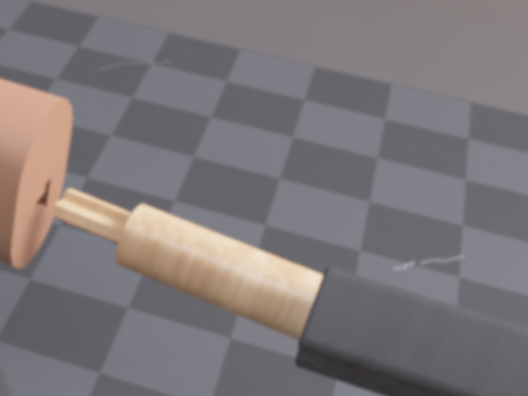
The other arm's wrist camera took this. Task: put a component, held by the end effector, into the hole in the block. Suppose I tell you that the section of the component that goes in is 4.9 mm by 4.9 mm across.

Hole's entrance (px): (42, 200)
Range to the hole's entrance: 17.4 cm
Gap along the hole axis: 3 mm
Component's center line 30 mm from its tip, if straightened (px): (244, 268)
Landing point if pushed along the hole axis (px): (42, 200)

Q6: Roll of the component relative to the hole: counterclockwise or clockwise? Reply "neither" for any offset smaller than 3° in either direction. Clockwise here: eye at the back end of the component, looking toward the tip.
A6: Clockwise

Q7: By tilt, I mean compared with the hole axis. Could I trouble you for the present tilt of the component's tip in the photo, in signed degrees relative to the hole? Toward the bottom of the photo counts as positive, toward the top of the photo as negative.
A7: -3.3°

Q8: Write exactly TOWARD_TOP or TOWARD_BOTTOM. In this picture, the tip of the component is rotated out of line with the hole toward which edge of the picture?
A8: TOWARD_TOP

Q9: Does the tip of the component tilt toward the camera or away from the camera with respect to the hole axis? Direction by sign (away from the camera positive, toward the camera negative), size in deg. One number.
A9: 3.2

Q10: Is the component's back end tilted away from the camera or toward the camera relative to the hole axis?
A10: Toward
